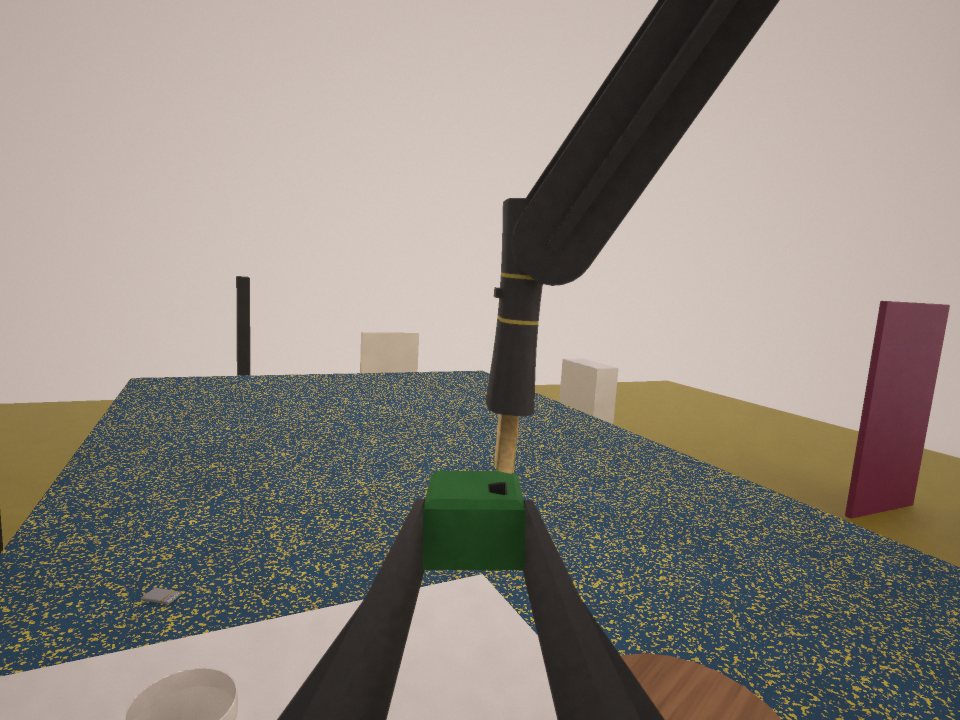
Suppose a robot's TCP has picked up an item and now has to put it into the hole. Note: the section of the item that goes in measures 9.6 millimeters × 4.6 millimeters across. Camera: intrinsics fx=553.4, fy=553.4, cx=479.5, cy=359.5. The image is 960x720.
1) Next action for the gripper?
Swing the item's tail end 4.2° to the left, pivoting on its leading end. Turn it 5.2° clockwise, as seen from its tail end. Move the item 1.5 mm to the left and 5.1 mm further from the camera. Then guide it straight in.
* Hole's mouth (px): (497, 488)
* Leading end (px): (503, 467)
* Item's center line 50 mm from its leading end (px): (520, 289)
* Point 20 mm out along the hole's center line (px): (498, 421)
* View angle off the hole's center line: 68.7°
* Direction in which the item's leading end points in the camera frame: [-0.08, 0.98, 0.18]
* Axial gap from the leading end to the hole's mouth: 8.2 mm
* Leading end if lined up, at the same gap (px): (498, 461)
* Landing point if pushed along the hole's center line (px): (502, 495)
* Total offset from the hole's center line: 5.4 mm
